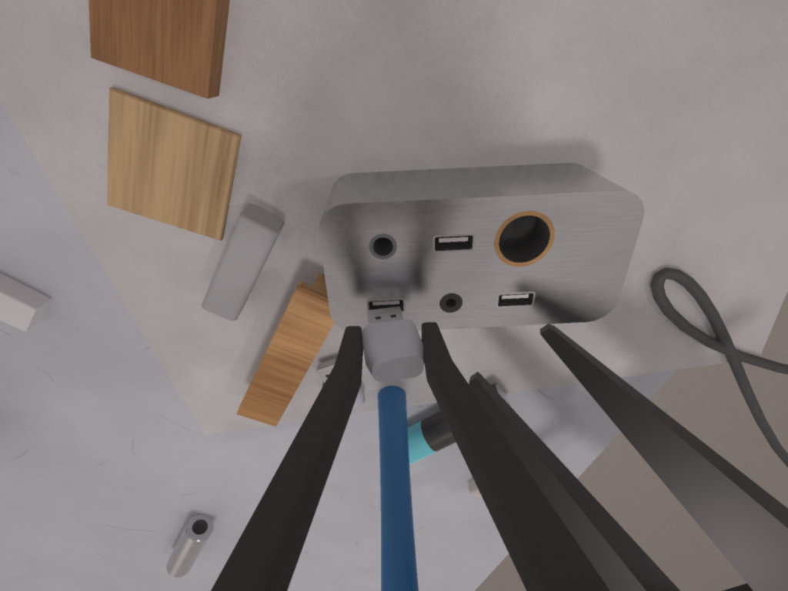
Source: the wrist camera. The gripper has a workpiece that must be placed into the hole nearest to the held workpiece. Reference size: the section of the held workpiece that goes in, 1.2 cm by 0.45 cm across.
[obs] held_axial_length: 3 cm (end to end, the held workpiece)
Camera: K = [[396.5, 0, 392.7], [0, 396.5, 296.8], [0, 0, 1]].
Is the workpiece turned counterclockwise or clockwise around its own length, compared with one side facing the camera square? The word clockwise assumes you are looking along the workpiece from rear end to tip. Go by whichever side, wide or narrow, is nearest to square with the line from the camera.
Clockwise

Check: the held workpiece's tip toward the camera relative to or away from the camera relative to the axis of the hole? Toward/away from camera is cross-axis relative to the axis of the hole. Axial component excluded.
Away

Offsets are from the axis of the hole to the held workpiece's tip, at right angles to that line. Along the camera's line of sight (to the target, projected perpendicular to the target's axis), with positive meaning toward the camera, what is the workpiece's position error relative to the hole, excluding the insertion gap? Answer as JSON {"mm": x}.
{"mm": -1.7}

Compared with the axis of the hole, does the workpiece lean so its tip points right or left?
Left

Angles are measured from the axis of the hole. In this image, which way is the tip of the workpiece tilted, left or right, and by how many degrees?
Left, 8 degrees

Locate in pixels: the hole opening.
(386, 306)

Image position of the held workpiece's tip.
(383, 313)

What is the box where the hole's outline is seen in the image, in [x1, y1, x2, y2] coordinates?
[368, 299, 403, 312]

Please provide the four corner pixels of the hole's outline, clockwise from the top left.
(368, 301), (403, 299), (403, 311), (369, 312)

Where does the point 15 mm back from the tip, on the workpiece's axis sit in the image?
(390, 338)

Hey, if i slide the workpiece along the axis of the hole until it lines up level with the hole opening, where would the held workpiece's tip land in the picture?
(383, 310)

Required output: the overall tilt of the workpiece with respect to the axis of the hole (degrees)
8
